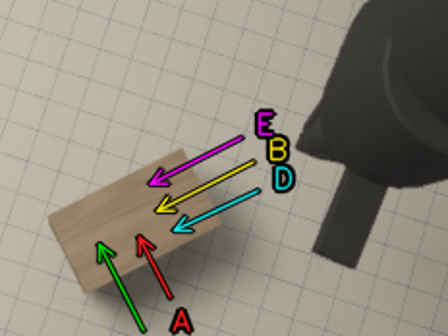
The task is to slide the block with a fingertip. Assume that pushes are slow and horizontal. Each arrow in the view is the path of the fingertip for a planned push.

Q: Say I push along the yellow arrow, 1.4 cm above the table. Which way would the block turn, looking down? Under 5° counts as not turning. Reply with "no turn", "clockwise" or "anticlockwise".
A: no turn
